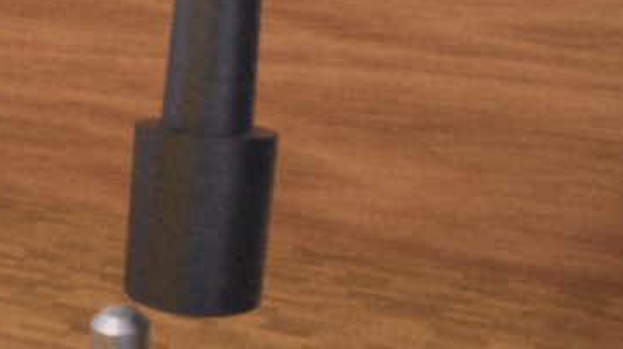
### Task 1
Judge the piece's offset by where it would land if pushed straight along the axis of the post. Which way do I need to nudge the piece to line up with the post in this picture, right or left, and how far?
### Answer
Left, 6 mm
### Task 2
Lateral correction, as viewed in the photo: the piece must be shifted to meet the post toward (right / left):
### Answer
Left
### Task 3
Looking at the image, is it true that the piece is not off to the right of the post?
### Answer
No
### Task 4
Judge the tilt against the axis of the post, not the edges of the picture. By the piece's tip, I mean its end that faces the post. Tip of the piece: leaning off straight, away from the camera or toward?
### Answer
Toward
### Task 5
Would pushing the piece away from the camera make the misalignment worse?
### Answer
Yes
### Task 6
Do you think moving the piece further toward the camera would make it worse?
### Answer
No
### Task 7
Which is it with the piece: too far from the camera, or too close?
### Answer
Too far from the camera, 2 mm.
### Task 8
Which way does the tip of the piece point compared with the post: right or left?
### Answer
Left
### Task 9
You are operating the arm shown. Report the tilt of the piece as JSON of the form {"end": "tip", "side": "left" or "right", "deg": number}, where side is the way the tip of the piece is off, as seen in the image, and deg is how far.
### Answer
{"end": "tip", "side": "left", "deg": 5}
